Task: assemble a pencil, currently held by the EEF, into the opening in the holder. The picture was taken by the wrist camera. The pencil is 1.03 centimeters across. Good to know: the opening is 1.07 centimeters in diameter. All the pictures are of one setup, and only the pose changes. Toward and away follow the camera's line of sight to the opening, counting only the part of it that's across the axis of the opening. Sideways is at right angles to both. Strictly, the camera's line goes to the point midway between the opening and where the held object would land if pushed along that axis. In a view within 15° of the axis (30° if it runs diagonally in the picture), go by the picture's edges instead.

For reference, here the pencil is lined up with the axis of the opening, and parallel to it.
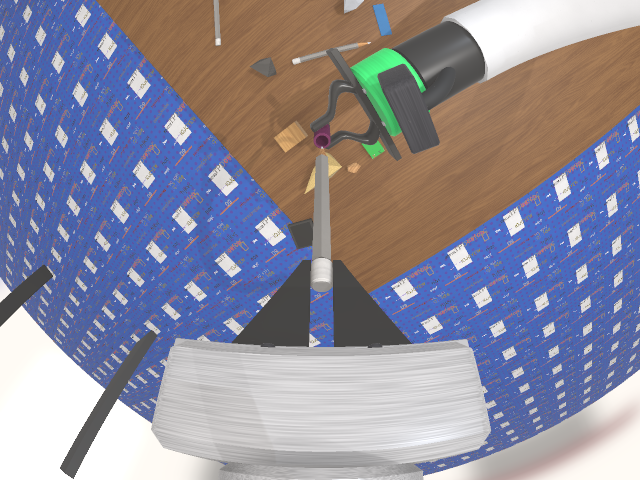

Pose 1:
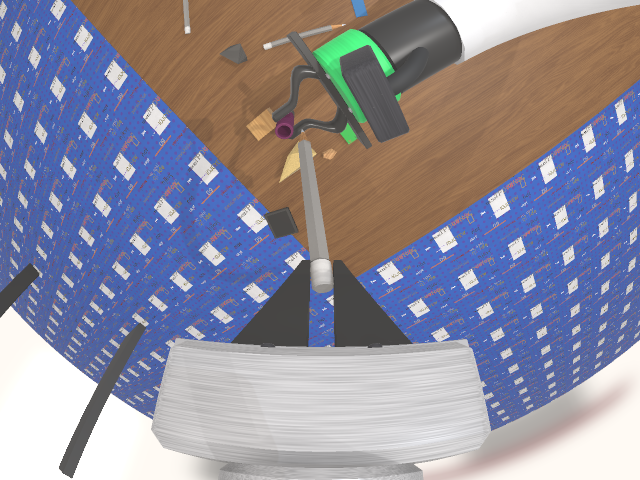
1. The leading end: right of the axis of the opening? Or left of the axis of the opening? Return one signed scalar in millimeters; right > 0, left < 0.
+14.1
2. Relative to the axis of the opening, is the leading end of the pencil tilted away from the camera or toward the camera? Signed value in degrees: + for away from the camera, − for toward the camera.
-3.7
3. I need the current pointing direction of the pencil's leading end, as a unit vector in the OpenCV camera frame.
[-0.11, -0.78, 0.62]
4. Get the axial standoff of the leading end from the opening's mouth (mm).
1.7

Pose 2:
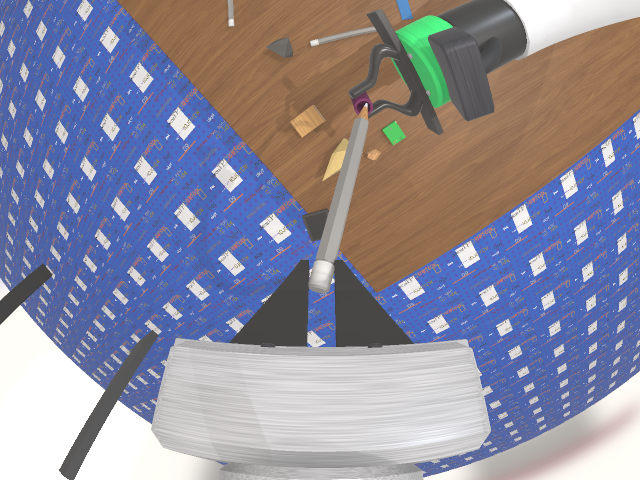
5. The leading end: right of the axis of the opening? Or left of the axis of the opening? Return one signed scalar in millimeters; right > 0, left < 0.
+3.1
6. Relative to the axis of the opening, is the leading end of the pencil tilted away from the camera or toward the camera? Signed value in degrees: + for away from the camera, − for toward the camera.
-12.4
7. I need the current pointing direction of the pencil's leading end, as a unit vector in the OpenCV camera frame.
[0.25, -0.87, 0.42]
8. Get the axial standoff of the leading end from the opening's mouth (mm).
11.4
